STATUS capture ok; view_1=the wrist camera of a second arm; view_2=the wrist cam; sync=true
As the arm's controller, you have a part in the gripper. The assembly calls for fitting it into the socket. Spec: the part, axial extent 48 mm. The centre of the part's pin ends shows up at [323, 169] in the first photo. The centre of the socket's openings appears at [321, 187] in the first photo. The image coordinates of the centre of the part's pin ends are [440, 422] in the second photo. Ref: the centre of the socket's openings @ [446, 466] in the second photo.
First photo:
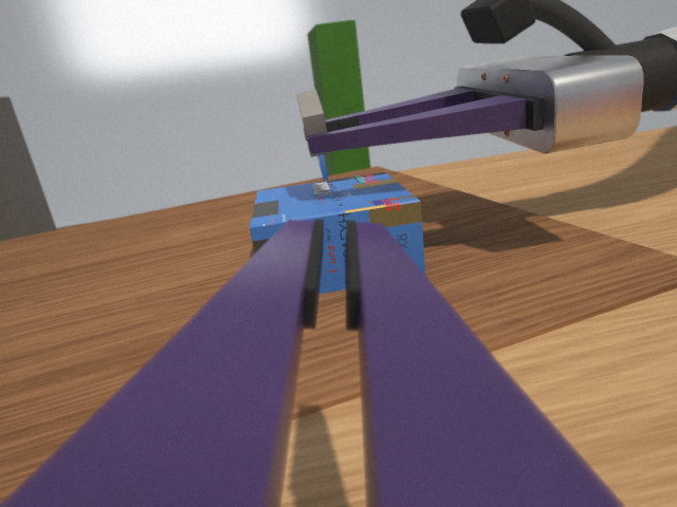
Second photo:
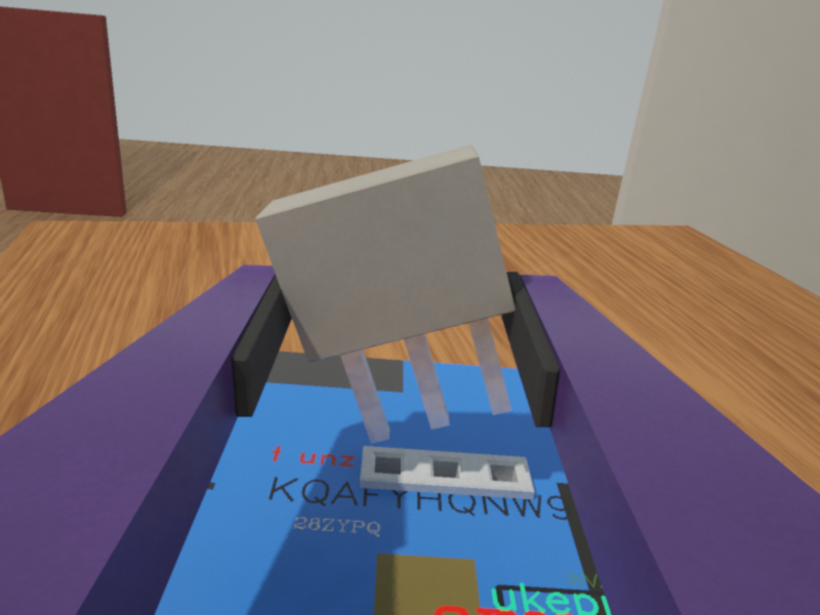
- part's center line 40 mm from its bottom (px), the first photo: [311, 115]
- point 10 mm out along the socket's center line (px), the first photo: [319, 173]
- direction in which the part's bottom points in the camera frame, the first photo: [0.16, 0.74, 0.66]
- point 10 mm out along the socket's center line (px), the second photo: [452, 426]
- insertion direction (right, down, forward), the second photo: [-0.08, 0.90, 0.44]
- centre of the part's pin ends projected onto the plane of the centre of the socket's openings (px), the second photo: [433, 475]
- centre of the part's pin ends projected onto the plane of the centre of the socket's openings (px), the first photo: [325, 187]

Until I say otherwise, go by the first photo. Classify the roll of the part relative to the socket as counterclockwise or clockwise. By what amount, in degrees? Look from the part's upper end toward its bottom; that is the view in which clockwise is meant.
clockwise, 0.4°

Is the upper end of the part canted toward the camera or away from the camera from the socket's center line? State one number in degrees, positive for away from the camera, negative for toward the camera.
-20.8

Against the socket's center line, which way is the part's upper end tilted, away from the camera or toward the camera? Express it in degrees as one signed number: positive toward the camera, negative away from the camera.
20.8

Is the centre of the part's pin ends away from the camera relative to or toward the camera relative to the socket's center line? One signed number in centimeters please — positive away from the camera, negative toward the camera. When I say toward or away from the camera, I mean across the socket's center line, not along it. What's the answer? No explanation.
-0.26

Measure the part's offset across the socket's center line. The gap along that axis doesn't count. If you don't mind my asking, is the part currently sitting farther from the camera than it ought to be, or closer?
closer

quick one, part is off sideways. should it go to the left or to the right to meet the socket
to the left

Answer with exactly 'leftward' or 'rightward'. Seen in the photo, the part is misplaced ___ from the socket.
rightward

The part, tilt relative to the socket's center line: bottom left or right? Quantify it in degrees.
right, 3.3°
